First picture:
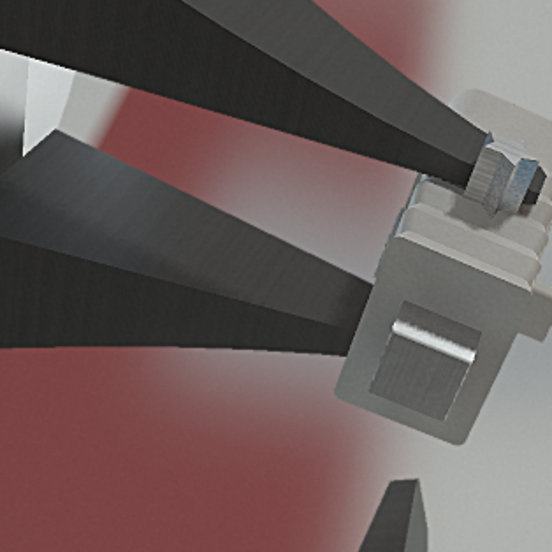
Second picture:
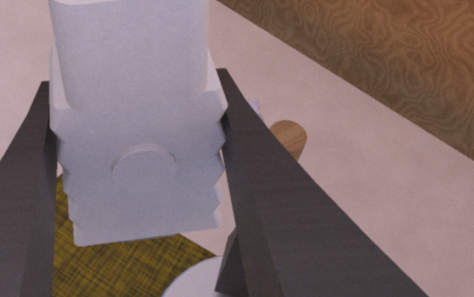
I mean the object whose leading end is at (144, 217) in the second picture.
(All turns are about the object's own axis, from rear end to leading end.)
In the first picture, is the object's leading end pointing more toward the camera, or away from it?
toward

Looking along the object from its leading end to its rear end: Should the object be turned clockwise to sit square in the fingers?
no
